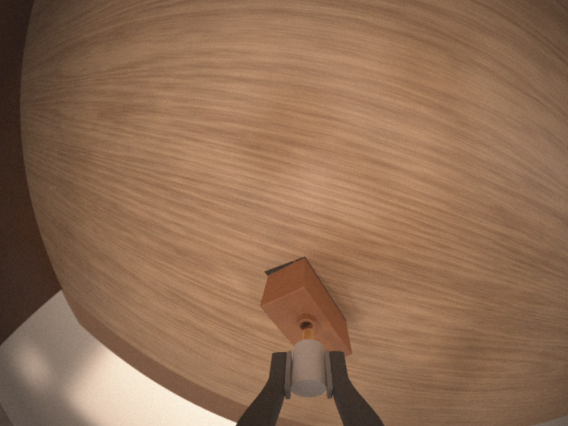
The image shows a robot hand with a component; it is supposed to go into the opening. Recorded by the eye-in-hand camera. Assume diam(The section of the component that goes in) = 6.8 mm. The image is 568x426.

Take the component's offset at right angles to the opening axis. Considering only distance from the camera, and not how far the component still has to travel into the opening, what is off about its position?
It is too close to the camera

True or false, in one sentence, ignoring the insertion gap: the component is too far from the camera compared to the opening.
False, it is not too far from the camera.

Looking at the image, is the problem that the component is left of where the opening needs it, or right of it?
It's right of it.

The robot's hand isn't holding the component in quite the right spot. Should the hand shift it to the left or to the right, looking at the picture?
It should shift it to the left.

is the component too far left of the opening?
no
